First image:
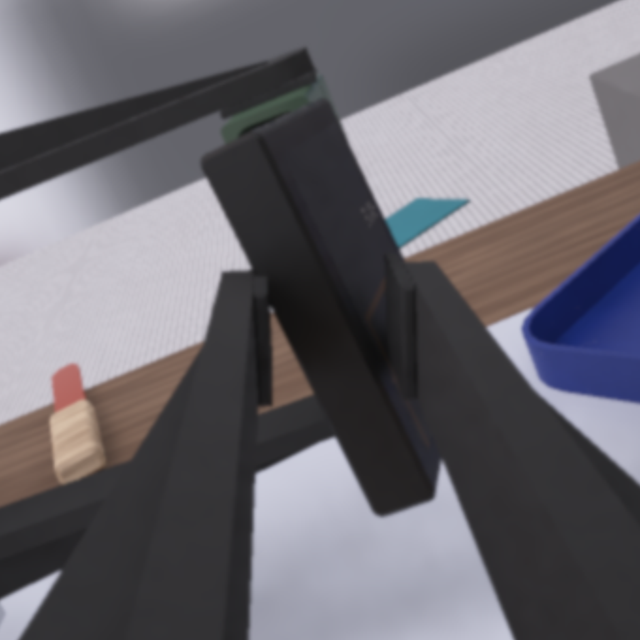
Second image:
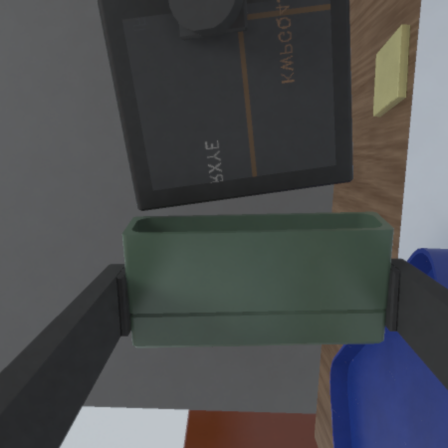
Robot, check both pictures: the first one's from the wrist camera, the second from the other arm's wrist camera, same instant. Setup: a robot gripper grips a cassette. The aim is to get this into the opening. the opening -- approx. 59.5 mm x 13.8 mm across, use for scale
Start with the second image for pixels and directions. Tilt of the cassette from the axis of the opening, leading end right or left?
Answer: right
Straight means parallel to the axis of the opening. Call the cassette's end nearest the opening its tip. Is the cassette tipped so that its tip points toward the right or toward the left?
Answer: Its tip points toward the right.
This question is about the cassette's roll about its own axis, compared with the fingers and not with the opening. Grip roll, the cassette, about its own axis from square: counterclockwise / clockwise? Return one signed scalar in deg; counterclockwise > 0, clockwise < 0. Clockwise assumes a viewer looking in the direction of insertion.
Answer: 24
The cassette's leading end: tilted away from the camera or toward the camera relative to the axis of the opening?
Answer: away
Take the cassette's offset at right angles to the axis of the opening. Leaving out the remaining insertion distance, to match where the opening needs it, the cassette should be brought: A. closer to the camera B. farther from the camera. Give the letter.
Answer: A
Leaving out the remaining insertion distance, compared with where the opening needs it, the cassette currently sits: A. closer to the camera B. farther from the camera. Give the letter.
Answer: B
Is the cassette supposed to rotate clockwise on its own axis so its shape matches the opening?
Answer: yes
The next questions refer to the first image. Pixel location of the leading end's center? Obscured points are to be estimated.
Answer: [370, 247]
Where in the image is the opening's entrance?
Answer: [326, 268]
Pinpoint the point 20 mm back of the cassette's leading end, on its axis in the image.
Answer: [352, 277]
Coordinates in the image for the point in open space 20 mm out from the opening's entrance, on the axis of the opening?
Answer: [315, 306]
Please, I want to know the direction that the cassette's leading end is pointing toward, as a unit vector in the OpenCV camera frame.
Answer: [0.23, -0.25, 0.94]
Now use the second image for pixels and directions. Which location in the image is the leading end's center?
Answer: [244, 192]
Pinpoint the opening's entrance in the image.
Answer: [256, 222]
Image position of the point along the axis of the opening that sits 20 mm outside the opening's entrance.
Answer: [255, 138]
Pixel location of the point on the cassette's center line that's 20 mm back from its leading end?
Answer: [236, 112]
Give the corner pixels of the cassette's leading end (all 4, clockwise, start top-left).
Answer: [142, 202], [342, 174], [351, 182], [140, 211]
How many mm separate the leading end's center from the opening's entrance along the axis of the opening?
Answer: 5.4 mm
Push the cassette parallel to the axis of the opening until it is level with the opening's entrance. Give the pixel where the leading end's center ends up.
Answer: [245, 212]
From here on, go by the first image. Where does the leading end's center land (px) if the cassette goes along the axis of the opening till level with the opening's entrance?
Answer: [372, 238]
